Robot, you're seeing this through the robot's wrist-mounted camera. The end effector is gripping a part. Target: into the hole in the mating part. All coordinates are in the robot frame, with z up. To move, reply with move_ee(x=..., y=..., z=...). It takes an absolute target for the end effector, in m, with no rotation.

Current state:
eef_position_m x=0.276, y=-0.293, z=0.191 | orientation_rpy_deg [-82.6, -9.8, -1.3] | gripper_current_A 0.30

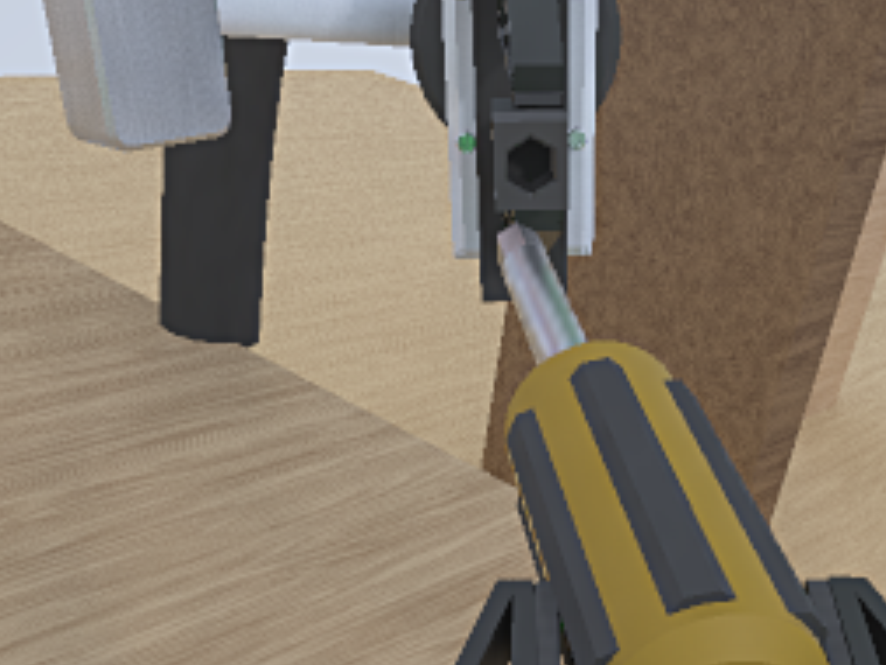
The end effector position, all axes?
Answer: x=0.276, y=-0.293, z=0.191
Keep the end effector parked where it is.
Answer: move_ee(x=0.276, y=-0.293, z=0.191)
